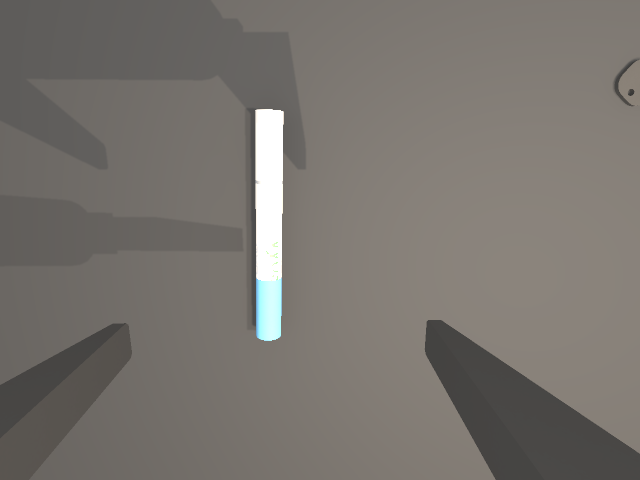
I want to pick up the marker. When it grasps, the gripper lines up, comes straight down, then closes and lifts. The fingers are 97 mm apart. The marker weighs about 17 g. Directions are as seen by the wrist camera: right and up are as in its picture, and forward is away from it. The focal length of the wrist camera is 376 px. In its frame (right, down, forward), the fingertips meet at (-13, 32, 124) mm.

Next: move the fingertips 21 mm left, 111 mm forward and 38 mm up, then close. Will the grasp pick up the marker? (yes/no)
yes
